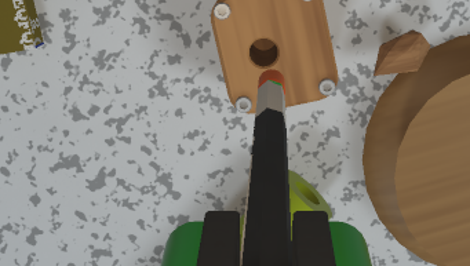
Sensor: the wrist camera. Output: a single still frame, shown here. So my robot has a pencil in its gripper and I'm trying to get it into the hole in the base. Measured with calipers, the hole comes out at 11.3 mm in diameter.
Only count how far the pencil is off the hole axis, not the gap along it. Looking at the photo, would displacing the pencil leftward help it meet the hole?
Yes
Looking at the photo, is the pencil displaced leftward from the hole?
No
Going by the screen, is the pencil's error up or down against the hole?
The error is down on the screen.
